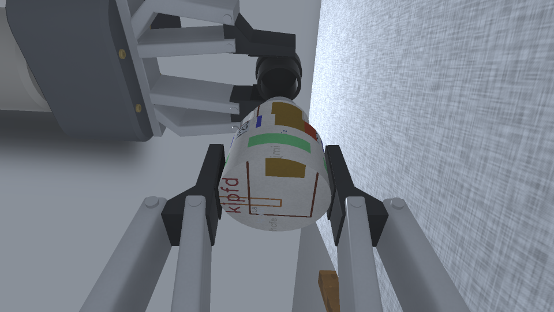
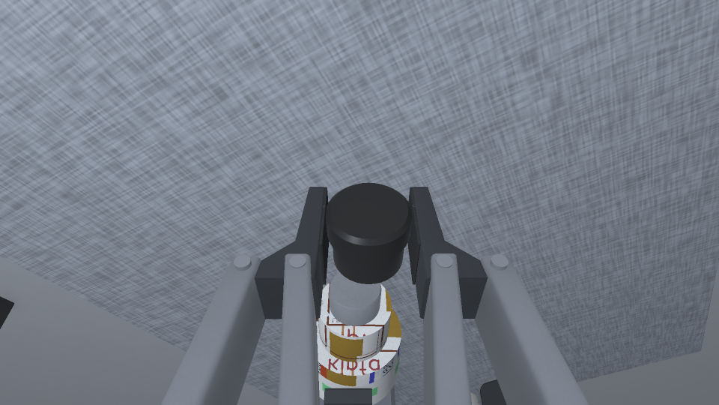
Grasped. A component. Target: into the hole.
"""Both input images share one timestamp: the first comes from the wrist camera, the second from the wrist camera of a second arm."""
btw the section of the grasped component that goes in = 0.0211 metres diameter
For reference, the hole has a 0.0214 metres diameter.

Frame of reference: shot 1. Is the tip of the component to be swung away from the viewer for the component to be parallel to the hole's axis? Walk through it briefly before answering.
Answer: If it were straight, the component would be seen about 34° from end-on
It's seen about 36° from end-on
Its back end leans 36 - 34 = 2° away from the viewer, so its tip points toward the viewer
Answer: yes

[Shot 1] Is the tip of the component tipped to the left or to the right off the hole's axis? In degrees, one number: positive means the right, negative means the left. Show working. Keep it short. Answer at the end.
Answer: Tip at (279, 112)
50 mm back along its center line: (275, 181)
If it were straight, that would be at (282, 178)
The difference has a component of 7.2 px to the left
At about 2.36 px/mm, that's 7.2 / 2.36 = 3.1 mm
Its back end leans asin(3.1 / 50) = 4° that way, so its tip points to the right
Answer: 4

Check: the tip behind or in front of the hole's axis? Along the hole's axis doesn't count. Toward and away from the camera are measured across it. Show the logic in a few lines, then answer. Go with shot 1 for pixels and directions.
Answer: Shot 1: tip at (279, 112), hole at (279, 85)
Shot 2: tip at (355, 286), hole at (368, 255)
Let g be the gap along the axis, d the offset away from shot 1's camera, and s the offset to the right in shot 1
s ≈ -0.3 mm
In shot 1 it looks 14.2 mm out along the axis: 0.49 g + 0.87 d = 14.2
In shot 2 it looks 12.8 mm out along the axis: 0.62 g - 0.03 d - 0.79 s = 12.8
Solving: g = 20.5 mm, d = 4.8 mm
Answer: behind
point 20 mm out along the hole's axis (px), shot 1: (280, 104)
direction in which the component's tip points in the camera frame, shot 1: [0.04, -0.68, 0.73]
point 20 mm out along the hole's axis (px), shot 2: (367, 286)
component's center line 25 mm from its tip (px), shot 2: (353, 322)
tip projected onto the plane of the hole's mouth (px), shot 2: (354, 254)
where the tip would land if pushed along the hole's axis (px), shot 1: (279, 92)

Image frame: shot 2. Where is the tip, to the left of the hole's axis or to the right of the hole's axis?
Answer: left

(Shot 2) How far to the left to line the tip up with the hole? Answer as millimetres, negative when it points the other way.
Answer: -4.8
